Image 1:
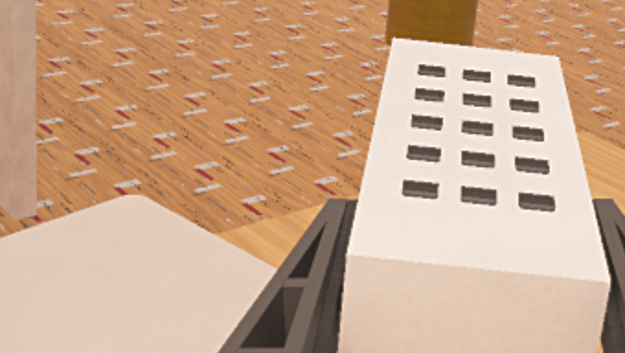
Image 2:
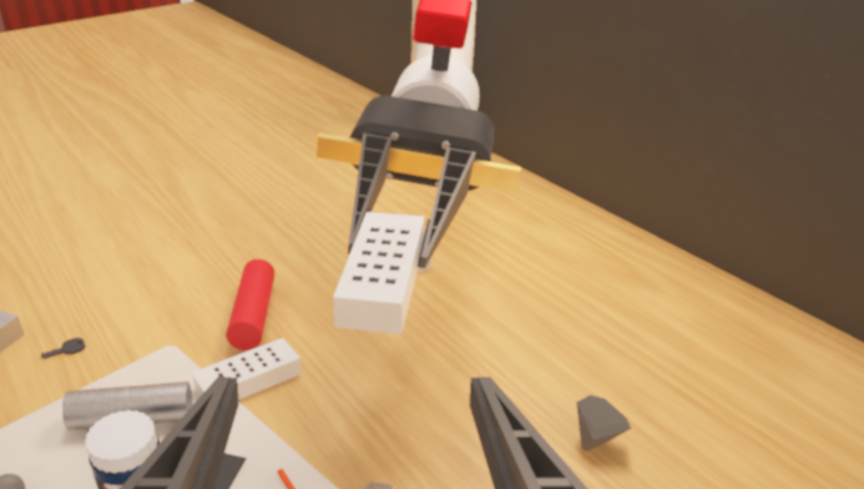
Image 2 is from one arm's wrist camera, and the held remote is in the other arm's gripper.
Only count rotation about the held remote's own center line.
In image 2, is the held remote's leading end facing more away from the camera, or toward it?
Toward
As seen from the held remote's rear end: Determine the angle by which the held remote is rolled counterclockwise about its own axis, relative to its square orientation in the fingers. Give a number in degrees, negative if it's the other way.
-7
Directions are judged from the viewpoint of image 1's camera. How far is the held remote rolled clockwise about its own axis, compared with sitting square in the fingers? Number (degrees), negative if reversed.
7
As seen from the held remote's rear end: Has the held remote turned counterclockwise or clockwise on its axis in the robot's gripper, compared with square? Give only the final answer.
Clockwise
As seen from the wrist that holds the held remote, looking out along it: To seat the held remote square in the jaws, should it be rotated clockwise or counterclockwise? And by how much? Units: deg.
Counterclockwise, 7°
